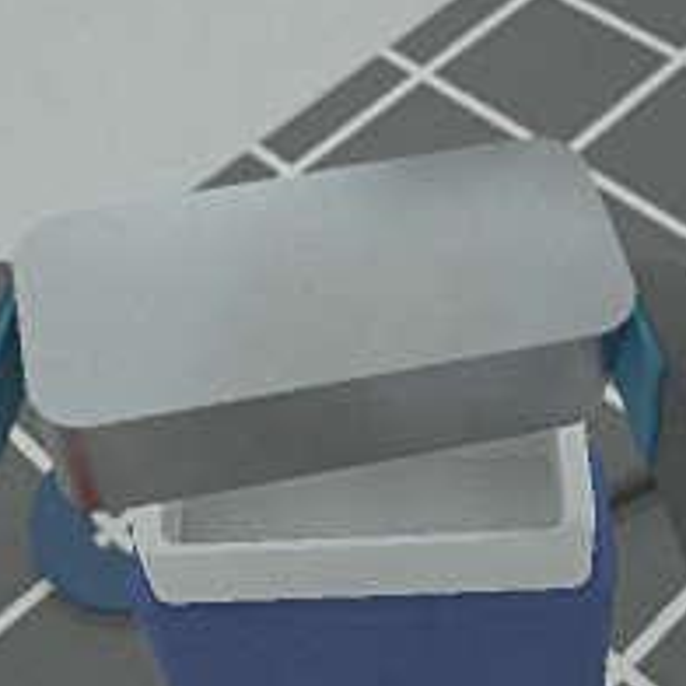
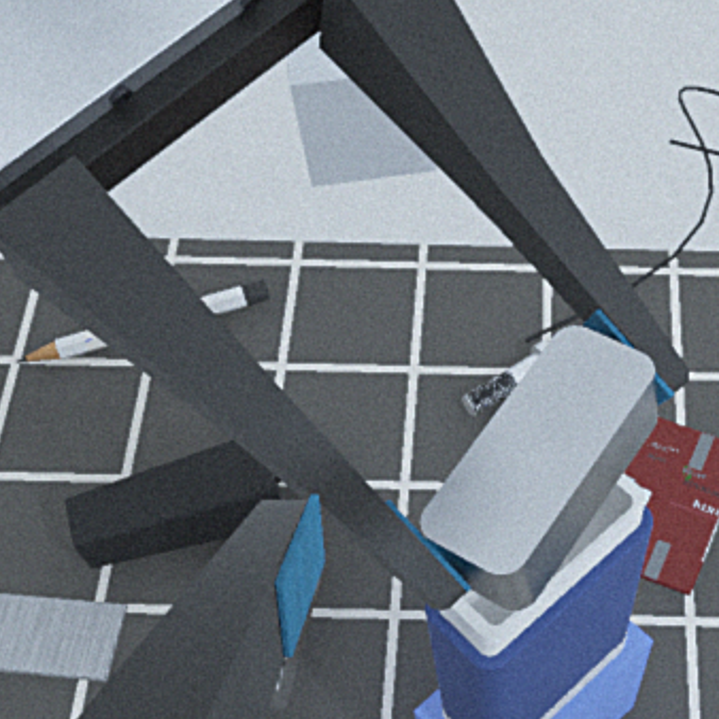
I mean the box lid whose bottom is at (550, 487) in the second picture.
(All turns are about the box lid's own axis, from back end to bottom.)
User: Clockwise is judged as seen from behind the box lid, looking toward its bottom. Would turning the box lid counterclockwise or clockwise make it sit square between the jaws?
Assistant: Clockwise
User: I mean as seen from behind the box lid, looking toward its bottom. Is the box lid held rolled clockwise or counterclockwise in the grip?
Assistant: Counterclockwise
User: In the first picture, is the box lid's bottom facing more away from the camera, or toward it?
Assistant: Away
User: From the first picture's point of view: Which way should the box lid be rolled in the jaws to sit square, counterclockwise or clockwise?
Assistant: Clockwise
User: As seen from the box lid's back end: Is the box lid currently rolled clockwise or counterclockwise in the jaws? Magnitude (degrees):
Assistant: Counterclockwise, 12 deg
